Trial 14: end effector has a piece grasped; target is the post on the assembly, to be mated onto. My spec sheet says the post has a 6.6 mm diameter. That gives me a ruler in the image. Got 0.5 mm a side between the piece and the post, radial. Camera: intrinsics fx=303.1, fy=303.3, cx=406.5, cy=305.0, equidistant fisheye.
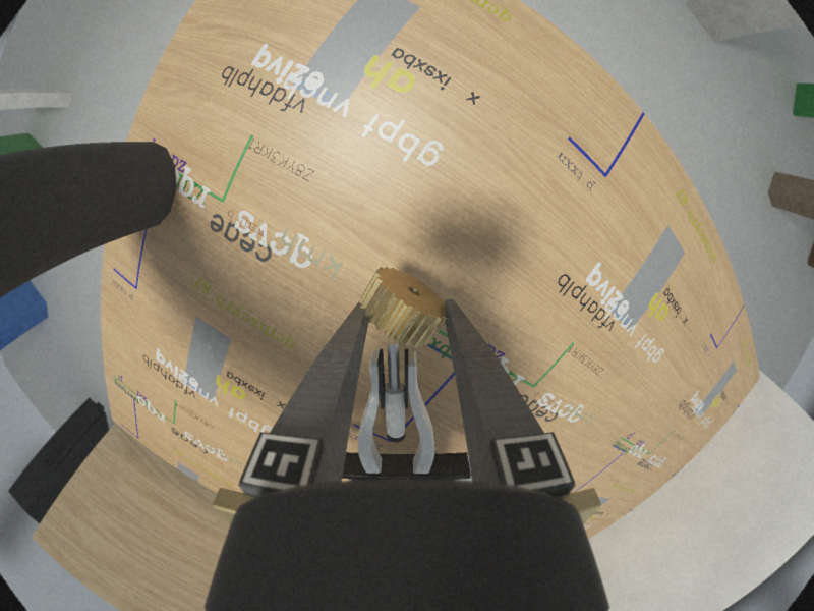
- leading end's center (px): (396, 318)
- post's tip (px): (392, 341)
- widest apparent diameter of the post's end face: 12 px
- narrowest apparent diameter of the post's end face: 7 px
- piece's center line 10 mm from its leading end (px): (406, 303)
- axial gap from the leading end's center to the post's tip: 14 mm
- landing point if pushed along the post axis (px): (396, 341)
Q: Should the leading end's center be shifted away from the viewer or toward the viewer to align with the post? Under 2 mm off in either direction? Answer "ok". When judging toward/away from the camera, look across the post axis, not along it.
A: ok
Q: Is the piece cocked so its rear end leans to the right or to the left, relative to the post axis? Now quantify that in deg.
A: 30° right
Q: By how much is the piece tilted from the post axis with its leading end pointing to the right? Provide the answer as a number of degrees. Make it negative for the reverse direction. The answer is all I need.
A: -30
